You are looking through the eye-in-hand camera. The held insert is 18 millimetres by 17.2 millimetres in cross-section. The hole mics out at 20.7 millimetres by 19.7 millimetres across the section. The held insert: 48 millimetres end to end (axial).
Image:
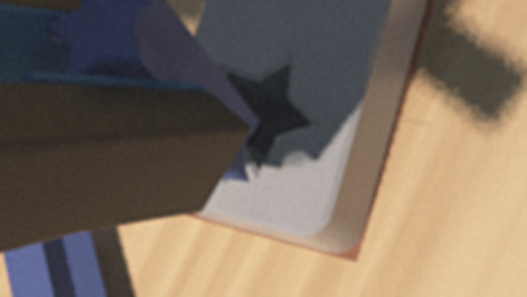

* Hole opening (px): [256, 111]
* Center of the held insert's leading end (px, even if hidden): [214, 151]
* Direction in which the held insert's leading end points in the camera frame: [0.37, 0.39, 0.84]
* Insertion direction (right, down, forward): [0.43, 0.27, 0.86]
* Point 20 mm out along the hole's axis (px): [213, 79]
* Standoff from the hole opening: 10.1 mm
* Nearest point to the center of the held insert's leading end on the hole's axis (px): [235, 96]
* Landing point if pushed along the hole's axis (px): [236, 164]
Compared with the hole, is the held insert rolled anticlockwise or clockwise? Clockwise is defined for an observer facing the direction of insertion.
Clockwise
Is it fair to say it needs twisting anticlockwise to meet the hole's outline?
Yes
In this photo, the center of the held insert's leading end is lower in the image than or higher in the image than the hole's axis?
Lower
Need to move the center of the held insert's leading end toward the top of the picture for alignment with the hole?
Yes
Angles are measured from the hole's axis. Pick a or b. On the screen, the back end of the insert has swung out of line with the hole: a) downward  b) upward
b
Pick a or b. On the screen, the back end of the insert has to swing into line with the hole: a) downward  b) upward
a
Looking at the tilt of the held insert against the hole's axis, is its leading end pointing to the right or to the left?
Left
